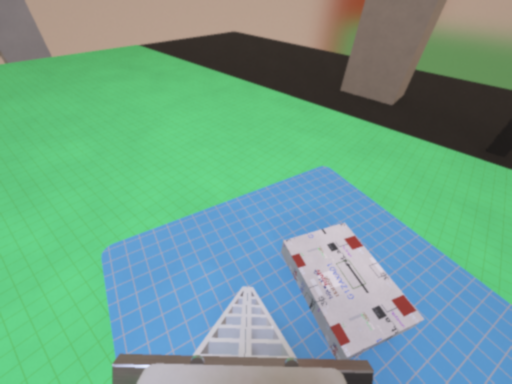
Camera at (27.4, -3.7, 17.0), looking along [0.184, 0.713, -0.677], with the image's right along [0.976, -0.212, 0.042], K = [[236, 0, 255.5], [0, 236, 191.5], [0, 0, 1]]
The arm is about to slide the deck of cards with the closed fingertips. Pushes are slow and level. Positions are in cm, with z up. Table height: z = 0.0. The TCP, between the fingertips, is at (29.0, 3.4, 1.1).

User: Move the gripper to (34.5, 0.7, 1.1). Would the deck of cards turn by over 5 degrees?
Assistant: Yes.

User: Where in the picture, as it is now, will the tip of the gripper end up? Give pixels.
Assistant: (339, 313)

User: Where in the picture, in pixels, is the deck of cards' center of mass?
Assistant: (342, 280)

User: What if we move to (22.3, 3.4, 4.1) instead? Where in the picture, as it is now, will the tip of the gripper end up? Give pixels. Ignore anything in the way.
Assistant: (128, 288)

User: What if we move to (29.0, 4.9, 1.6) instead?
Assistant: (243, 267)

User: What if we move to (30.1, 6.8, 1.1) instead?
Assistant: (253, 246)
